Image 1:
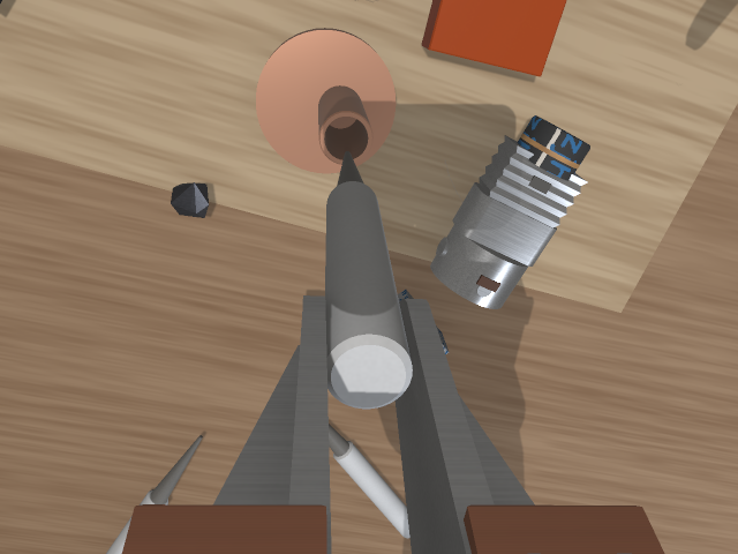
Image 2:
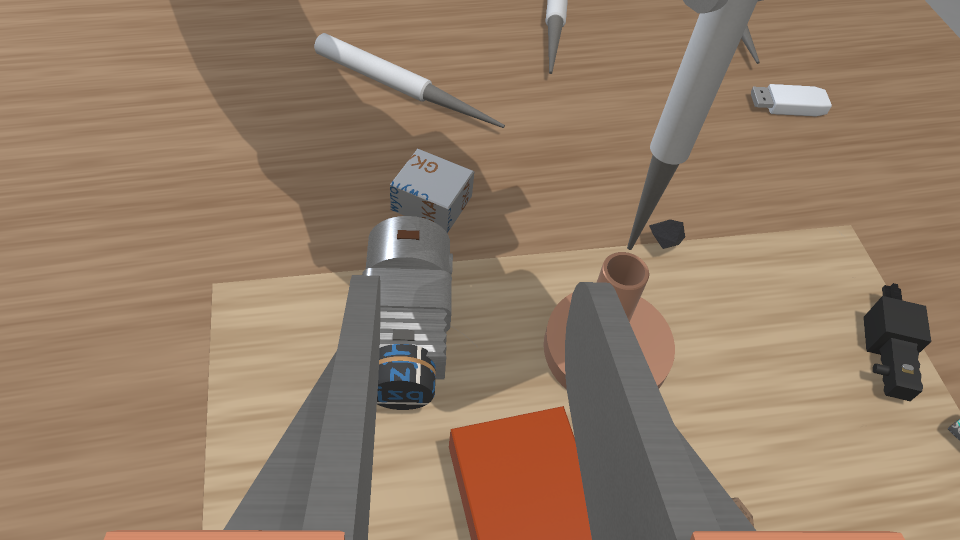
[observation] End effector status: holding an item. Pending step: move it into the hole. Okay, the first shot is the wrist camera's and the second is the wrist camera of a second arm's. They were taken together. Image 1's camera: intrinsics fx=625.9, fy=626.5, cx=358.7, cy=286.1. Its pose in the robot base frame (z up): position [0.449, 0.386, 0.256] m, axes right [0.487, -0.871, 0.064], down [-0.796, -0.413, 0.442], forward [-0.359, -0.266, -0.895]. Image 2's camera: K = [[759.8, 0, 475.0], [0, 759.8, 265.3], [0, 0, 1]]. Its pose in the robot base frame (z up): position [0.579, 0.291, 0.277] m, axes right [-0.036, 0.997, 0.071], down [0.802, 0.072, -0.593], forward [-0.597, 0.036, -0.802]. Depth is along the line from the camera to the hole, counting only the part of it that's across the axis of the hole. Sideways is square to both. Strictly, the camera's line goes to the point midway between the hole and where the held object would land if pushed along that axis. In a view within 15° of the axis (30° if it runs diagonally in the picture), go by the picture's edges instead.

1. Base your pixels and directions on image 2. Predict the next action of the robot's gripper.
It's lined up and straight, so guide it straight in.
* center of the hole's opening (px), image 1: (346,138)
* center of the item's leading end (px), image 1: (347,154)
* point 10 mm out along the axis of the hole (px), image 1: (347,146)
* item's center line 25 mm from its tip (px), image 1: (349,177)
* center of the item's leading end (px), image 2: (629,248)
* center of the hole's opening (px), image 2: (626,269)
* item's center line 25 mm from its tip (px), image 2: (649,200)
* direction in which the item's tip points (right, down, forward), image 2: [-0.09, 0.60, 0.79]
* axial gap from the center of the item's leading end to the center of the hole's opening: 10.3 mm
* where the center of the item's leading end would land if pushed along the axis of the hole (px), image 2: (623,265)
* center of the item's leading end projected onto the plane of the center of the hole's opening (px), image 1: (345,145)
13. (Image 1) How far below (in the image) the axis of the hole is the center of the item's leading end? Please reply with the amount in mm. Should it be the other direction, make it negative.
+2.2
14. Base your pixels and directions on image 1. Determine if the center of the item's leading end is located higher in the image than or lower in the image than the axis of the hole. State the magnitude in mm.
2.2 mm lower
